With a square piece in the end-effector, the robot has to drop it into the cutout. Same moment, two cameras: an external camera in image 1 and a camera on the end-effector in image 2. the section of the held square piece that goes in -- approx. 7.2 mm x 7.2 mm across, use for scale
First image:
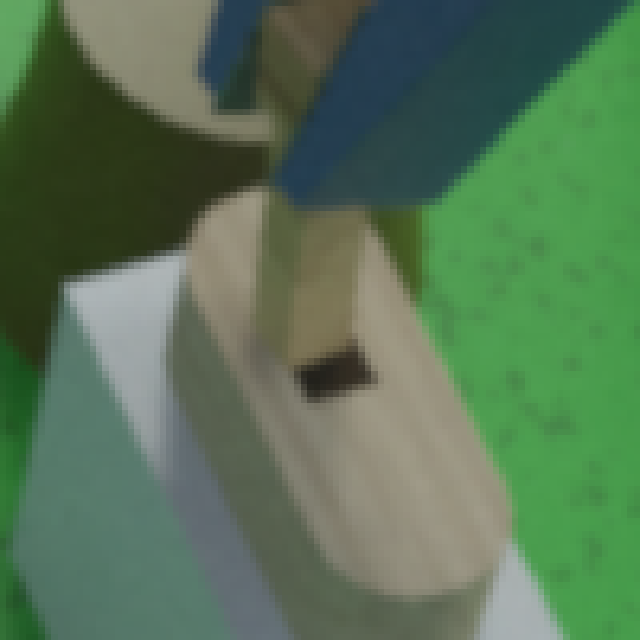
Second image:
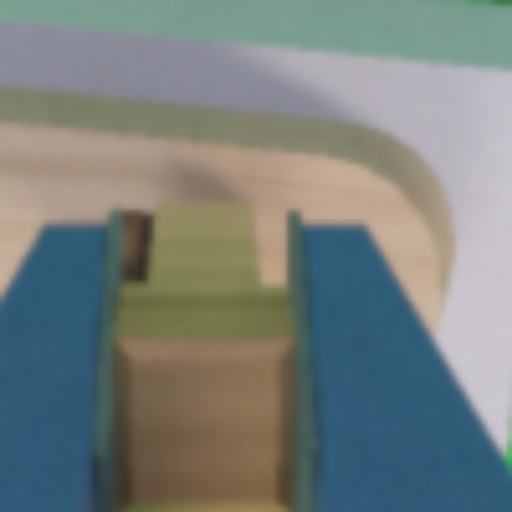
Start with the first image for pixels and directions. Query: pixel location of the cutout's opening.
(328, 362)
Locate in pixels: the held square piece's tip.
(299, 334)
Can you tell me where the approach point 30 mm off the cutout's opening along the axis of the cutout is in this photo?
(374, 192)
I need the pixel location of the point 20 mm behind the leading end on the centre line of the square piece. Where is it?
(317, 196)
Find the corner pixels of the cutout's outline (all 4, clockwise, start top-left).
(276, 341), (348, 320), (380, 383), (307, 405)
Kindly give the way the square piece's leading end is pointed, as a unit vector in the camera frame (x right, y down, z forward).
[0.01, 0.67, 0.75]
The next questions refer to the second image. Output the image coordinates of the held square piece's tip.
(204, 250)
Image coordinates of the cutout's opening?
(160, 264)
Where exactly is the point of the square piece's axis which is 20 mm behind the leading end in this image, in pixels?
(204, 319)
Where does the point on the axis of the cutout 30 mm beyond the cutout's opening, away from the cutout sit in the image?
(70, 365)
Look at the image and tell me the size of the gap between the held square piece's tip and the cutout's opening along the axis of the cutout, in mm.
0.8
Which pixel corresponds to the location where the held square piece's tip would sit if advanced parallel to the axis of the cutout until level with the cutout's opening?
(206, 247)
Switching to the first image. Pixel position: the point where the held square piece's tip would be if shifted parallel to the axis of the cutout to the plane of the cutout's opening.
(298, 339)
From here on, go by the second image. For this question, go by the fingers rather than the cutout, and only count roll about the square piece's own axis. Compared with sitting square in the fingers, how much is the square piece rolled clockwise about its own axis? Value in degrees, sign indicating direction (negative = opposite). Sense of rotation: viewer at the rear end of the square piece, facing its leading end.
0.0
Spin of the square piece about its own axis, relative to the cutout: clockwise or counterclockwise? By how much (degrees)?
4.5° counterclockwise
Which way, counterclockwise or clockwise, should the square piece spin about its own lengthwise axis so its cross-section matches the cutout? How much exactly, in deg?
4.5° clockwise
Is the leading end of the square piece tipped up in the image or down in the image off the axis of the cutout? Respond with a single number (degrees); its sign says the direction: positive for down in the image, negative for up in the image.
-1.4
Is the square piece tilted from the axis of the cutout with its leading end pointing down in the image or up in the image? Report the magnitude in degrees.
1.4° up
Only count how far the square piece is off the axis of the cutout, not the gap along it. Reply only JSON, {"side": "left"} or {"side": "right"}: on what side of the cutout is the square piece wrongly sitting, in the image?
{"side": "right"}
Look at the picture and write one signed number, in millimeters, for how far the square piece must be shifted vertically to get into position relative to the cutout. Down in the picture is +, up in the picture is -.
+1.4 mm
